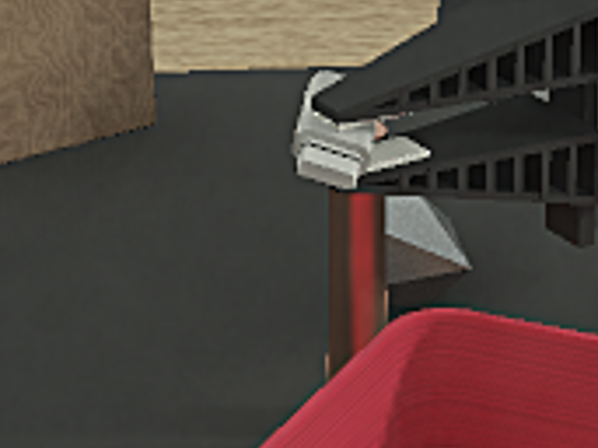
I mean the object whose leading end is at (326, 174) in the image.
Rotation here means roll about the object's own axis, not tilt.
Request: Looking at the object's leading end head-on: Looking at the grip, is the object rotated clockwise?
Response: yes
